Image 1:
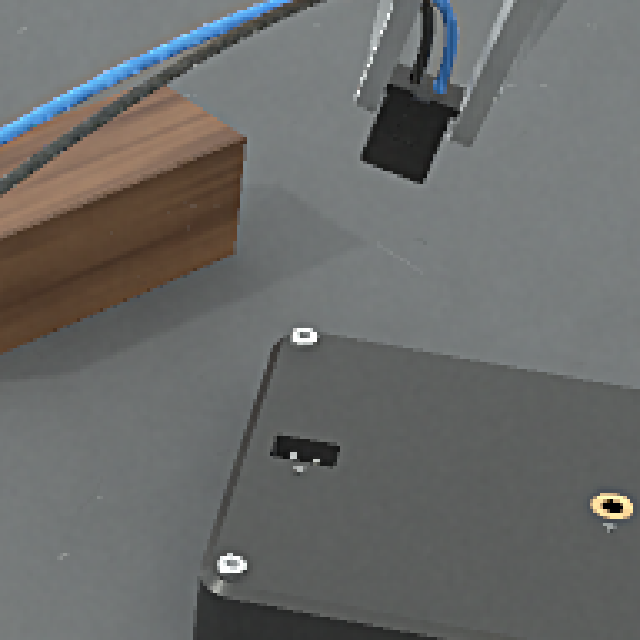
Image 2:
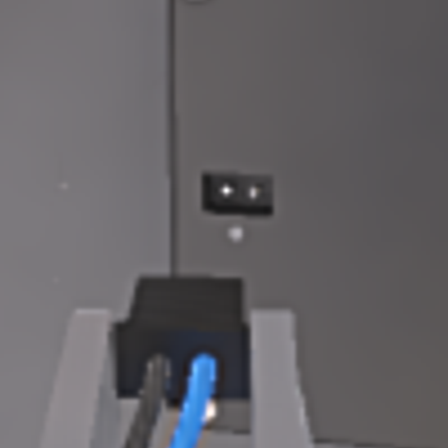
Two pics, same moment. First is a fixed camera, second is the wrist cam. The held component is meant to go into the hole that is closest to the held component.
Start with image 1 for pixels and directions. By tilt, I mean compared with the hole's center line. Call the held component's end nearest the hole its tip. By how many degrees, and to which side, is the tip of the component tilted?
13° to the left
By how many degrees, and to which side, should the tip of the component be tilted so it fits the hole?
13° to the right
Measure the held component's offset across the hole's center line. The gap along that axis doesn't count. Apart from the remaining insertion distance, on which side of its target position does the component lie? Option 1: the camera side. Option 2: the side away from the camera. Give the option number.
2
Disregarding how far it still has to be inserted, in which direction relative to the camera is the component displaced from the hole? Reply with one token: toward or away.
away
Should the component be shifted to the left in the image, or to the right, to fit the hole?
It should be shifted to the left.
